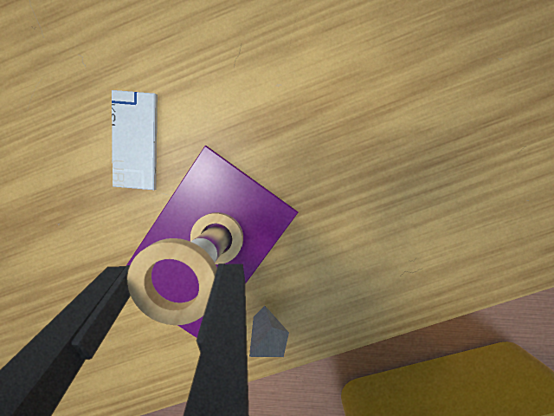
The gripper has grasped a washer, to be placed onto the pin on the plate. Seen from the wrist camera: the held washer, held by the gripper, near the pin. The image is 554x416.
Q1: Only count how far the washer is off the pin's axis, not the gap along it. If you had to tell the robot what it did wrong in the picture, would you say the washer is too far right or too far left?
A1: I'd say it's too far right.
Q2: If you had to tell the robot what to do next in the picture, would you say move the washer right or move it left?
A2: I'd say move it left.
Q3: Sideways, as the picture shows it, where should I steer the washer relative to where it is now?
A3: Further left
